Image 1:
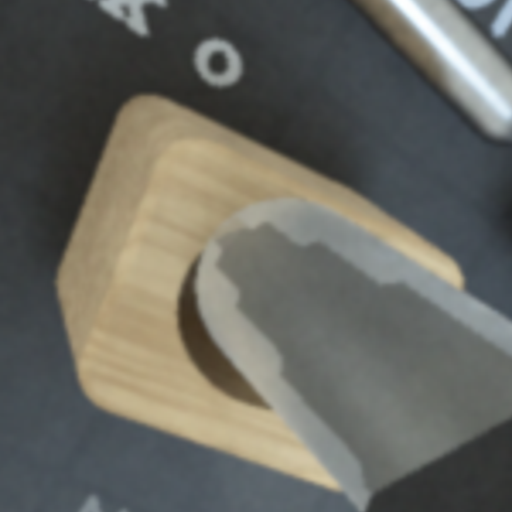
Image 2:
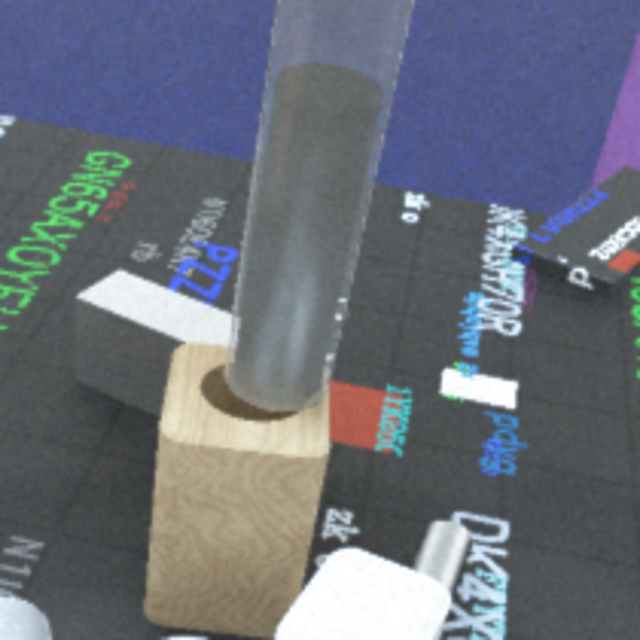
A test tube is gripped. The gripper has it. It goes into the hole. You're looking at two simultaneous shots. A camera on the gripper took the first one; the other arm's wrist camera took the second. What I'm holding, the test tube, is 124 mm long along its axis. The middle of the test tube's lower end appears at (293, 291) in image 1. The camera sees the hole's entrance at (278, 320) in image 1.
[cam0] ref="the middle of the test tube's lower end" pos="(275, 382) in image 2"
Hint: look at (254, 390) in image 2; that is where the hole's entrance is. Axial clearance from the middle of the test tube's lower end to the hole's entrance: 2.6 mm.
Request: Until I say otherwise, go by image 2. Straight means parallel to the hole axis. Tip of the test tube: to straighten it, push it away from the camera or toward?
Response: Toward
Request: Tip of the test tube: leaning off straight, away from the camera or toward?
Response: Away
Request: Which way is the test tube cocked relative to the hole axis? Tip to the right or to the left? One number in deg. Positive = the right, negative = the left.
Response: -1
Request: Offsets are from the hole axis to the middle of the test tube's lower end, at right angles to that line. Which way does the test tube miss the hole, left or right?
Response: right
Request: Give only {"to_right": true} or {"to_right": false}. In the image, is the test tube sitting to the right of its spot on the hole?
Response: {"to_right": true}
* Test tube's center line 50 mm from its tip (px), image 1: (415, 396)
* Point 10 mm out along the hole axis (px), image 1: (292, 337)
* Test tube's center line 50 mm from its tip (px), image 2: (312, 178)
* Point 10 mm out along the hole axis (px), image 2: (259, 353)
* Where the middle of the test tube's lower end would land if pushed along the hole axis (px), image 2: (274, 392)
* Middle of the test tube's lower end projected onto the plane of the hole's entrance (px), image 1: (289, 286)
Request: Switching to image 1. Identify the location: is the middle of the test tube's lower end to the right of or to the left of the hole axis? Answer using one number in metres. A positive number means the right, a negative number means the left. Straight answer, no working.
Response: 0.002
